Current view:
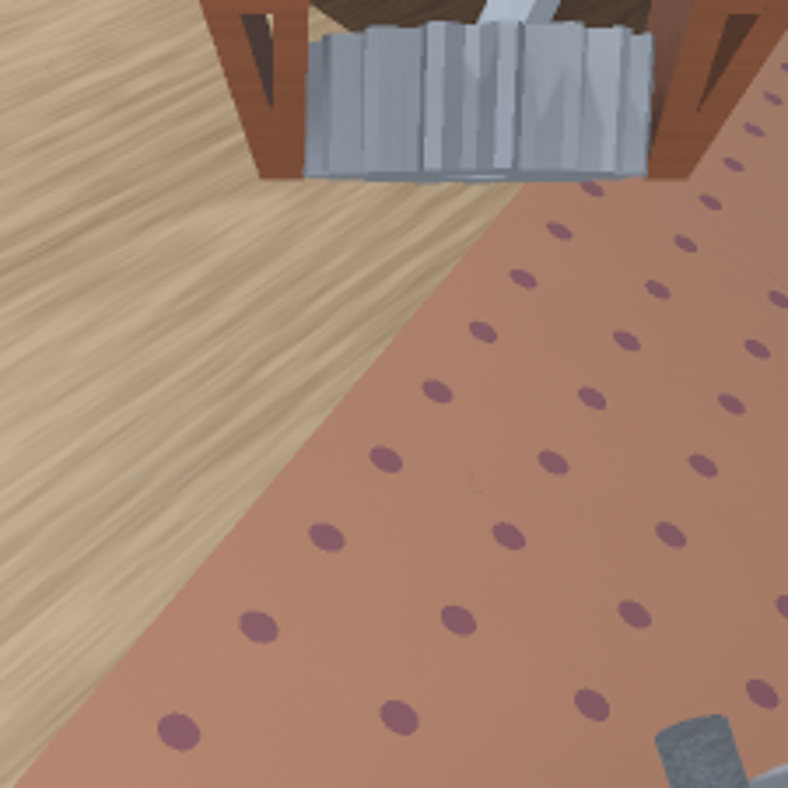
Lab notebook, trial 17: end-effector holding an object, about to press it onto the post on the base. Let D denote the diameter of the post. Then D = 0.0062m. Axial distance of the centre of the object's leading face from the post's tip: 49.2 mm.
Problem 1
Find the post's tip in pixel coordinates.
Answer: (690, 728)
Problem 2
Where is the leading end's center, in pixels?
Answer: (473, 177)
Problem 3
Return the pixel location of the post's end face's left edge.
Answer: (654, 739)
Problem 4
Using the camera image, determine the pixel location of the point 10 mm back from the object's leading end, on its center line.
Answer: (477, 50)
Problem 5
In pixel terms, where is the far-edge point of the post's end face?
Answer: (687, 720)
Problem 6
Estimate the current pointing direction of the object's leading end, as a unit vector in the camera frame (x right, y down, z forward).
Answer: [0.00, 0.97, 0.23]
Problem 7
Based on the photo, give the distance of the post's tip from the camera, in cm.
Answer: 12.9 cm
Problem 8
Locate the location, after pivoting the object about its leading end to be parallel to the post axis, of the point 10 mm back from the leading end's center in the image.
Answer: (434, 61)
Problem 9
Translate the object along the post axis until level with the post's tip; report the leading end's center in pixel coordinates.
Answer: (656, 723)
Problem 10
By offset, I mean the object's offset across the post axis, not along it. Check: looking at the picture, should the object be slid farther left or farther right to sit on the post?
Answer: Farther right
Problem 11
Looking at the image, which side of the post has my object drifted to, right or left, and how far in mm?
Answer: Left, 2.5 mm
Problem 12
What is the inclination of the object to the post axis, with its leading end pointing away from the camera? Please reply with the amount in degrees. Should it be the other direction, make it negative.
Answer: 4
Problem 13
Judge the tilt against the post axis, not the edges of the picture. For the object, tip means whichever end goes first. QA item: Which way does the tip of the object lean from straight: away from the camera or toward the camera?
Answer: The tip leans 4° away from the camera.
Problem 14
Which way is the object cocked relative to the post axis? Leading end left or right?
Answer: left
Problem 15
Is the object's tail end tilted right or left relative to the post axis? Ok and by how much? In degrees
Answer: 21 degrees right
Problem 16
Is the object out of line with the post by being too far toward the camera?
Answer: No
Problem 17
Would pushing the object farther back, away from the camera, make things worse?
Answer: Yes
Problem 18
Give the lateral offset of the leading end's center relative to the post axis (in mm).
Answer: 5.6
